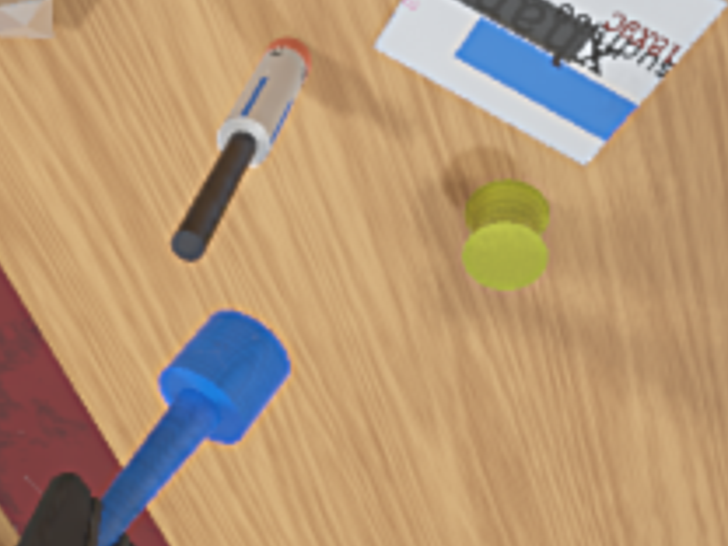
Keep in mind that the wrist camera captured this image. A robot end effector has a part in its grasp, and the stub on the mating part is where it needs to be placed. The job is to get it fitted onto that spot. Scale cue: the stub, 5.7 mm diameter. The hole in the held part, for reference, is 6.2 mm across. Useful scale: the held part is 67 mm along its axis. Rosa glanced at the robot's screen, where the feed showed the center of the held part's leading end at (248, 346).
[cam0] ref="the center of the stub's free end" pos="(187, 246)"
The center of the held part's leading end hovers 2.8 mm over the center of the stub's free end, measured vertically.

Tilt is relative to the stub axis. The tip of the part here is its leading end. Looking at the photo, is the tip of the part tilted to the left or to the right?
To the right.
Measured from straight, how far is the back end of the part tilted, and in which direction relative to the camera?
14.6°, away from the camera
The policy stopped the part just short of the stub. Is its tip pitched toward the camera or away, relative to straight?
Its tip is pitched toward the camera.
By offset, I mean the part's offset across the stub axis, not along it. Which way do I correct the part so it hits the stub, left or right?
left
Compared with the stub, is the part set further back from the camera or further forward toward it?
Further back
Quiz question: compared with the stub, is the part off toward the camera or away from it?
Away from it
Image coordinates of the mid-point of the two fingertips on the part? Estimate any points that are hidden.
(101, 520)
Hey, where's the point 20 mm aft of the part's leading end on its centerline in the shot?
(177, 434)
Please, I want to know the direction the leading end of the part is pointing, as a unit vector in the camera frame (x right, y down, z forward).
[0.56, -0.60, 0.57]
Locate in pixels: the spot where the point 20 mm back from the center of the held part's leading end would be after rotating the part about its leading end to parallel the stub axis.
(215, 433)
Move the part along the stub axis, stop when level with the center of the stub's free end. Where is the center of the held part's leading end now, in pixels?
(253, 335)
